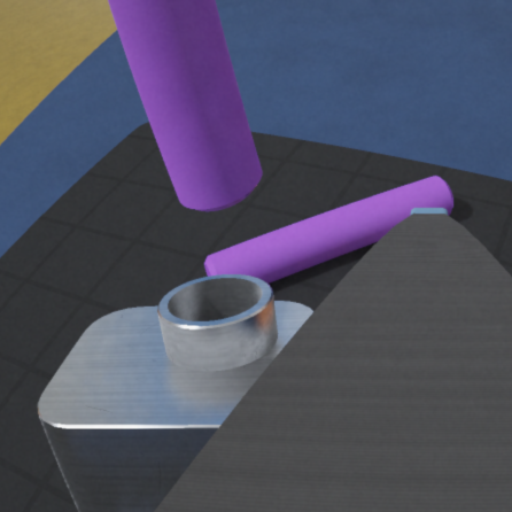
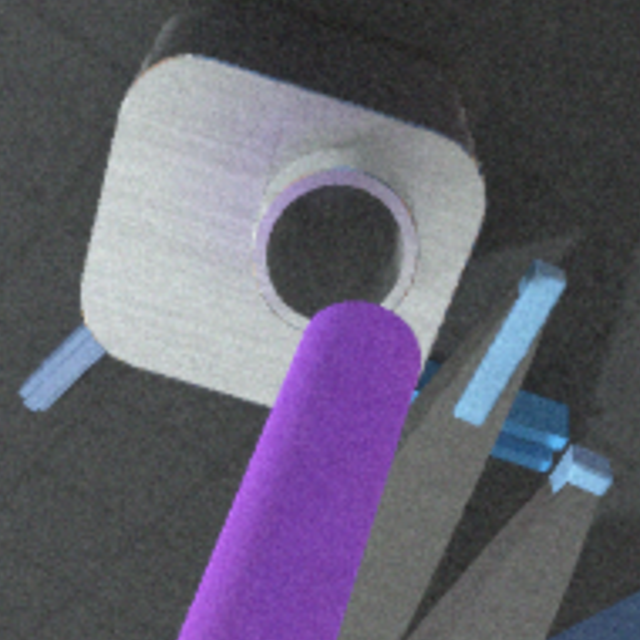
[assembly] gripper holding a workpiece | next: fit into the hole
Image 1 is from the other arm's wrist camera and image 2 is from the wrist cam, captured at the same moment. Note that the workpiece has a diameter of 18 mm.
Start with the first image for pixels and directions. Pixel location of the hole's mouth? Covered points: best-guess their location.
[214, 298]
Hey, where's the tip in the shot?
[222, 191]
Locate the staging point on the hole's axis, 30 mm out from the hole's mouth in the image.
[197, 169]
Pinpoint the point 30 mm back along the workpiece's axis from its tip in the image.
[179, 58]
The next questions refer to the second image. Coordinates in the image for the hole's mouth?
[334, 256]
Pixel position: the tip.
[363, 347]
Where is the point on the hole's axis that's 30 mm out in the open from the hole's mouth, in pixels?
[332, 325]
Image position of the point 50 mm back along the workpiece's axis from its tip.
[278, 582]
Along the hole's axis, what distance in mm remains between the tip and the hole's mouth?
25.9 mm
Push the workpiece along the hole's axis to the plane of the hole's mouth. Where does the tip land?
[361, 286]
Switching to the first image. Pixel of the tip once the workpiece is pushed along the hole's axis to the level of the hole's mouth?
[236, 303]
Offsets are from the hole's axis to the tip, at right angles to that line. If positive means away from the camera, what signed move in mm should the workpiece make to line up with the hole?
+4.6 mm
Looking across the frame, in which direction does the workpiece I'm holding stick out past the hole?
To the right.
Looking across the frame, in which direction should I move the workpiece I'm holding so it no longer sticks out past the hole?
To the left.
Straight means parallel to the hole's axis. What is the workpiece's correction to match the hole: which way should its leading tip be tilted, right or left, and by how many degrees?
Left, 11 degrees
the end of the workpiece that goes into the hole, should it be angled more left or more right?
left
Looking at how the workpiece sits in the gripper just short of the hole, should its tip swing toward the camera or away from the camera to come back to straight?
Its tip should swing 14° toward the camera.
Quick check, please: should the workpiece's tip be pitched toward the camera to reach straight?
Yes
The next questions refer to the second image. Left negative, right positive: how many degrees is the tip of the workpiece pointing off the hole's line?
13°
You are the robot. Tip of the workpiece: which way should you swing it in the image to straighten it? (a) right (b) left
b
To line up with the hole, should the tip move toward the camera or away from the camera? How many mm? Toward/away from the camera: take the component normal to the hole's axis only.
Toward, 5.0 mm
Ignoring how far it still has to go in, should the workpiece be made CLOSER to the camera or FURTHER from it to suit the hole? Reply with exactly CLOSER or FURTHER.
CLOSER
